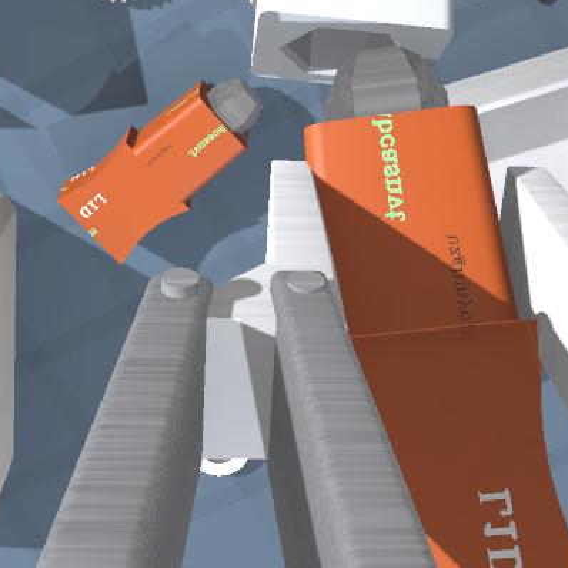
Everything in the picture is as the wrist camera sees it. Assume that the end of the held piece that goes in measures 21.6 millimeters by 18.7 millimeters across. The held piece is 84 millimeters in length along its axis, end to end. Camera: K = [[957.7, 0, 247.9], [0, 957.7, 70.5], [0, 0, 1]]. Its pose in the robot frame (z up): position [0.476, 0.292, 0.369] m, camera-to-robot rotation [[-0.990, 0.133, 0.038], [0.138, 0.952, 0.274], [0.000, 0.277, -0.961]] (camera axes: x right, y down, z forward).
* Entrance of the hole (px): (345,54)
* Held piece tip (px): (379,61)
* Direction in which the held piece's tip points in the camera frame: [-0.09, -0.93, 0.35]
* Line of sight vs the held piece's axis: 69.8 deg
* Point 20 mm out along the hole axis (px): (339,161)
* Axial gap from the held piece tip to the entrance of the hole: 1.3 mm
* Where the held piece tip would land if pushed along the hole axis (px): (379,54)

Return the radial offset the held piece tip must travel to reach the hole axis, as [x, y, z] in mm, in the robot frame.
[6.0, -0.5, -1.3]

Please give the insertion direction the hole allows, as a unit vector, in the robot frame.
[-0.19, -0.76, -0.62]

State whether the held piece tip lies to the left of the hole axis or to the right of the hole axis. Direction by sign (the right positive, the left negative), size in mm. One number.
6.1

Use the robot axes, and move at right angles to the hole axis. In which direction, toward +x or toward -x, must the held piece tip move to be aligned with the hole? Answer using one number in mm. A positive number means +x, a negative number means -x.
6.0

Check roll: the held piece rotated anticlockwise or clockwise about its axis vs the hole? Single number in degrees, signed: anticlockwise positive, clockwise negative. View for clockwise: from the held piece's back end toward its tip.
11.8

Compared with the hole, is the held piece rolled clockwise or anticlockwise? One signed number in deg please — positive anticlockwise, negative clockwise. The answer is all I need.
11.8

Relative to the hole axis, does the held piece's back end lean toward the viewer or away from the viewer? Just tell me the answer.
Away

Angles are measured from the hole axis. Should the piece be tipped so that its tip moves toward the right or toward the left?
Its tip should move toward the right.

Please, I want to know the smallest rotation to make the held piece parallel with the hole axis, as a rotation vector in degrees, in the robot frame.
[2, 6, -8]
